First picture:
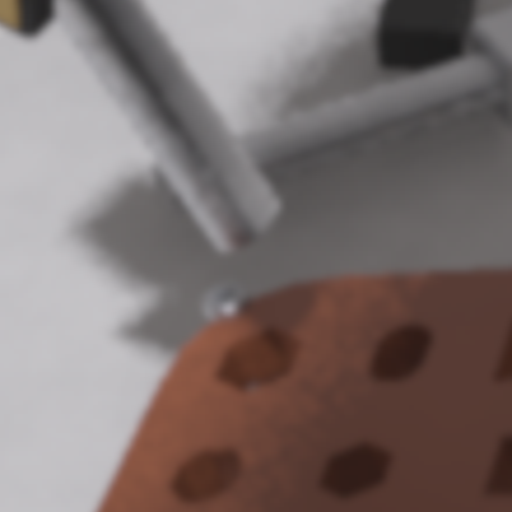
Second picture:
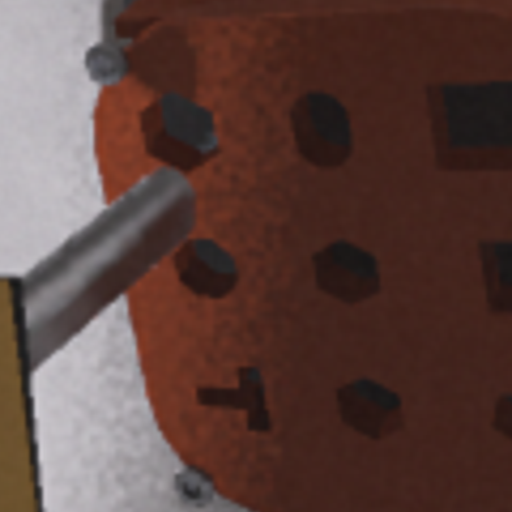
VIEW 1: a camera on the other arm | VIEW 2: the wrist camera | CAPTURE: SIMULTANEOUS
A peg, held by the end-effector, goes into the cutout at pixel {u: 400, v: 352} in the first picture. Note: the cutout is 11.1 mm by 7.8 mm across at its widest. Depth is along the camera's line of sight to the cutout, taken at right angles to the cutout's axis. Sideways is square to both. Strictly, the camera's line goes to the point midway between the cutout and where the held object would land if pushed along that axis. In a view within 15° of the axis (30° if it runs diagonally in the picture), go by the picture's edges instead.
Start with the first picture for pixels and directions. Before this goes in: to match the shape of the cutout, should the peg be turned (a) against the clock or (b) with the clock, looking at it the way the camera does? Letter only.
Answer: a
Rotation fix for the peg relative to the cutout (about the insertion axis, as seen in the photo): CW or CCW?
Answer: CCW
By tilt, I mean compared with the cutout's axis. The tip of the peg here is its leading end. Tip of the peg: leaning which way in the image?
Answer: Right
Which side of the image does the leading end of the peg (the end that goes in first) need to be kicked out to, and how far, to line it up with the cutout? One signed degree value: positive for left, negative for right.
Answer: 8°
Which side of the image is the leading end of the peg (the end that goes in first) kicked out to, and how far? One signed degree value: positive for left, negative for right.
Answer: -8°
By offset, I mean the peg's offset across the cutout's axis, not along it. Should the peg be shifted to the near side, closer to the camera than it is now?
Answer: Yes
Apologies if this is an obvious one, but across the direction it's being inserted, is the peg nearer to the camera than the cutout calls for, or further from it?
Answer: further
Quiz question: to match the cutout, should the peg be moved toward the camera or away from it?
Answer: Toward it
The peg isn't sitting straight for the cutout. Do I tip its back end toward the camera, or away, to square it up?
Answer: Toward
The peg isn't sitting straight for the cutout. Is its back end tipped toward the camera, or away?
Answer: Away
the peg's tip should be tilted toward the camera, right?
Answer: no
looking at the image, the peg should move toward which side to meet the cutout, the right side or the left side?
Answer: the right side
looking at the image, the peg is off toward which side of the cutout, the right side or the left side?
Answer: the left side
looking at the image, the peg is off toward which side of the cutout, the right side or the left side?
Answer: the left side
